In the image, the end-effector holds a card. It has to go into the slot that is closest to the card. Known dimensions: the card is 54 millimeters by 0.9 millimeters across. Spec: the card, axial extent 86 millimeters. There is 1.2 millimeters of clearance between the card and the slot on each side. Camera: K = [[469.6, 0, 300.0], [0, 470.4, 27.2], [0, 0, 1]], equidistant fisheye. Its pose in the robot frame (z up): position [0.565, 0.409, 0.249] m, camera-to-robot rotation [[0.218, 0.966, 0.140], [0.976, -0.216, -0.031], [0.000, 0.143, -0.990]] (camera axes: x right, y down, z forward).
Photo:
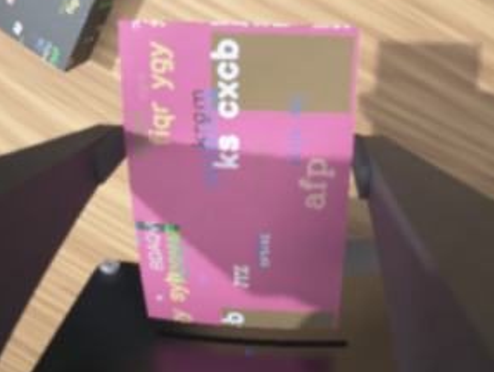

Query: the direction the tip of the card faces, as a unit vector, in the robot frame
[0.97, -0.25, 0.00]

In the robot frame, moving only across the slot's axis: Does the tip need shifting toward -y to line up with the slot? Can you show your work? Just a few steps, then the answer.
Move to the right ≈ 2.3 mm, along [0.24, 0.96, -0.13]
Move away from the viewer ≈ -1.0 mm, along [-0.03, -0.12, -0.99]
y: 2.3 × 0.96 + -1.0 × -0.12 = 2.3 mm
Final answer: No

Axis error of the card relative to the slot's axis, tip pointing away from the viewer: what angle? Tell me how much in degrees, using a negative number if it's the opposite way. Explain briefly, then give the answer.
Tip at (241, 325)
50 mm back along its center line: (235, 174)
If it were straight, that would be at (235, 174)
The difference has a component of 0.0 px toward the viewer
At about 1.84 px/mm, that's 0.0 / 1.84 = 0.0 mm
Its tail end leans asin(0.0 / 50) = 0° that way
Final answer: 0

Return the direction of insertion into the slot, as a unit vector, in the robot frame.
[0.97, -0.24, 0.00]

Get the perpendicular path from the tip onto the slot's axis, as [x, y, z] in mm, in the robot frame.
[0.6, 2.4, 0.7]
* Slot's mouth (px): (250, 342)
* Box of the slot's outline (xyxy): [154, 328, 348, 347]
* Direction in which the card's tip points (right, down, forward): [-0.03, 0.99, 0.14]
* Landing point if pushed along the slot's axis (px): (242, 339)
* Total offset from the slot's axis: 2.5 mm
